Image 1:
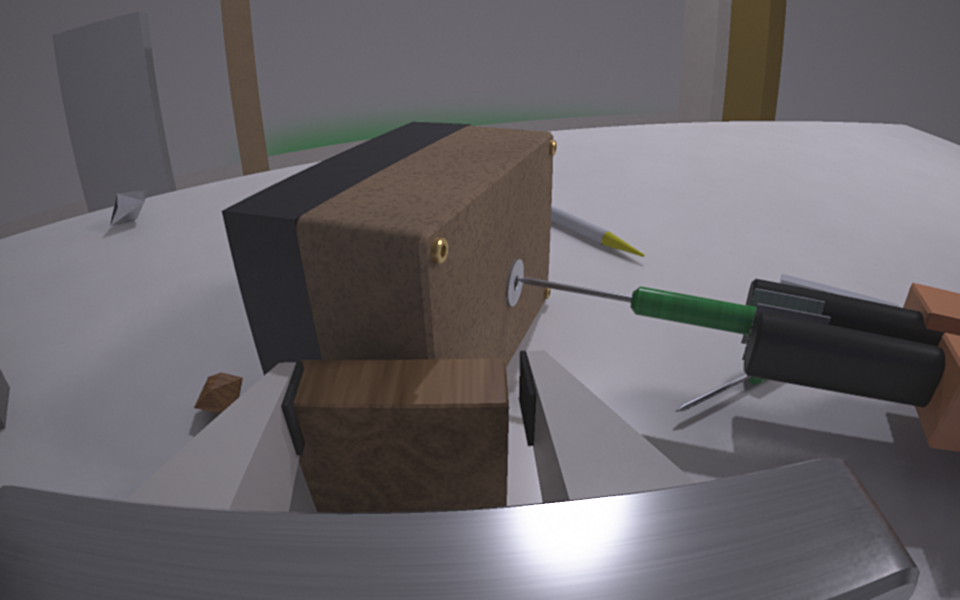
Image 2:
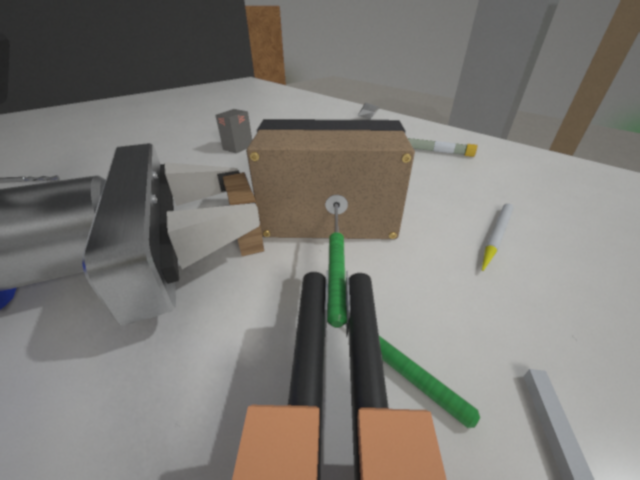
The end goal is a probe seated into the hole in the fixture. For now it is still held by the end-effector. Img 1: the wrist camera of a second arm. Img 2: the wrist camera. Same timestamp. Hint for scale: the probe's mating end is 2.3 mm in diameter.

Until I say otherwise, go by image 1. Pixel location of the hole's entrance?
(516, 283)

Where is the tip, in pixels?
(516, 279)

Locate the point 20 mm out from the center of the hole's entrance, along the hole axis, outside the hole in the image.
(575, 293)

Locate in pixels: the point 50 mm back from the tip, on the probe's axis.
(667, 305)

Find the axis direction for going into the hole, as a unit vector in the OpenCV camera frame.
[-0.93, -0.17, 0.33]

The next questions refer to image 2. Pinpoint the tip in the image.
(336, 203)

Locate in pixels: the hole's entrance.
(336, 205)

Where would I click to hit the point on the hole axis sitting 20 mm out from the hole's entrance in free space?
(336, 221)

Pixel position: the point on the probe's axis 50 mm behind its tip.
(336, 248)

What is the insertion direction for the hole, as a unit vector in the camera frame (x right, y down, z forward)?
[0.02, -0.61, 0.79]

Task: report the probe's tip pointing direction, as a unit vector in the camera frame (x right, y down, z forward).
[0.02, -0.61, 0.79]

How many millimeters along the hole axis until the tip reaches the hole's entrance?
0.2 mm

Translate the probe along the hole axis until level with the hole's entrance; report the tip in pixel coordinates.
(336, 203)

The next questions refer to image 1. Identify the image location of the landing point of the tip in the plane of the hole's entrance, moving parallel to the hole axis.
(516, 279)

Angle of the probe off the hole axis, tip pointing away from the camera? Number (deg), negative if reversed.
0

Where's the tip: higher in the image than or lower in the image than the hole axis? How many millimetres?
higher, 1.2 mm

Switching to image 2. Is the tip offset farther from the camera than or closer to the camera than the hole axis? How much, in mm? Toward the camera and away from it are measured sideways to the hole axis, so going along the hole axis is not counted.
closer, 1.5 mm
